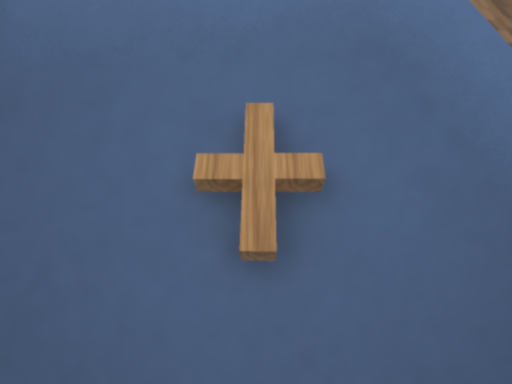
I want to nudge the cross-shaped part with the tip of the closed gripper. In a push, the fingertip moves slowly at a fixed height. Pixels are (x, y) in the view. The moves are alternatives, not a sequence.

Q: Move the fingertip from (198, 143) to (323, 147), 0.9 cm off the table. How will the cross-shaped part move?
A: It slides, and turns clockwise by about 50° (seen from above).

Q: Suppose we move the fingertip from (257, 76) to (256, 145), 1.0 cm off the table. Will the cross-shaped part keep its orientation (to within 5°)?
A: Yes.

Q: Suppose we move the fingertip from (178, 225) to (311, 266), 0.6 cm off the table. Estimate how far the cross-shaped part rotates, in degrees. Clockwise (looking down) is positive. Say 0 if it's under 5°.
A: -28

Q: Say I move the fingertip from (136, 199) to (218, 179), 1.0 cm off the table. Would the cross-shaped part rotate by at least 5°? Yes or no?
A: No

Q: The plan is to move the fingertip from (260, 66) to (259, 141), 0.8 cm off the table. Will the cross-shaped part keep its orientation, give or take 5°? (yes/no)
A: yes

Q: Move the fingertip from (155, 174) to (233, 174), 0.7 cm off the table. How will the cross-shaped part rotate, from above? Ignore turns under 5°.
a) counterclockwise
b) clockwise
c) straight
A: c
